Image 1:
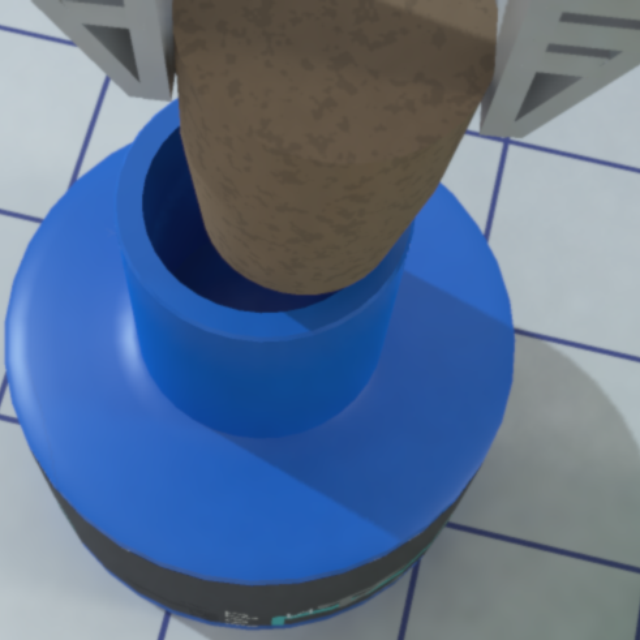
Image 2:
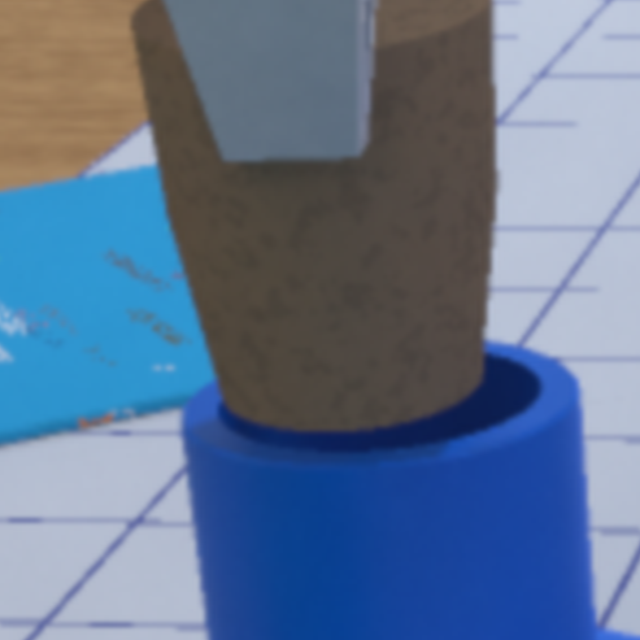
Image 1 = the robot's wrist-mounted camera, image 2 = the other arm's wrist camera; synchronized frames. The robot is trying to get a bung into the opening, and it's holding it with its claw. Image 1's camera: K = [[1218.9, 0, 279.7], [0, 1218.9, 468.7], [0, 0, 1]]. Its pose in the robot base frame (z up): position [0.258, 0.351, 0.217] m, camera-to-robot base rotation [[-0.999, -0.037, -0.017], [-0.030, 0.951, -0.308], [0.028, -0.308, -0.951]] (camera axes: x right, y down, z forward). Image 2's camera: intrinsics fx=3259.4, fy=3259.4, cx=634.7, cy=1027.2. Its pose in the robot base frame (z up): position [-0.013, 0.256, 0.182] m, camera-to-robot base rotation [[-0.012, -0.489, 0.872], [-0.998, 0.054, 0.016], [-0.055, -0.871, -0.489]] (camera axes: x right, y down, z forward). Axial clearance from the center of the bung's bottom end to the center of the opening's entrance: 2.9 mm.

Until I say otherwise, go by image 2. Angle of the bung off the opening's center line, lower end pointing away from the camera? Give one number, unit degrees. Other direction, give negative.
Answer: 3.3
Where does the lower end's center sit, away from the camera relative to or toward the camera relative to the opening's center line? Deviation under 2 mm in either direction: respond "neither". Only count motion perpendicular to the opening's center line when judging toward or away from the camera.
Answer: Toward
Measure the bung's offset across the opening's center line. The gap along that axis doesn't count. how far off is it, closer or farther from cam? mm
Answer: closer, 4 mm
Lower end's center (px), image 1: [301, 204]
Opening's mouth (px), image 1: [265, 201]
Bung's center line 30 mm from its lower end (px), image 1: [335, 29]
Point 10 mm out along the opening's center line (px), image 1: [266, 152]
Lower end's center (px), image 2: [351, 380]
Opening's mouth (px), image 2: [380, 397]
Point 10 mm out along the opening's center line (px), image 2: [369, 282]
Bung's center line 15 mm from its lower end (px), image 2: [333, 207]
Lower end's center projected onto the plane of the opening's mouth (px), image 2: [355, 413]
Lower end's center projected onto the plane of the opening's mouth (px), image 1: [299, 217]
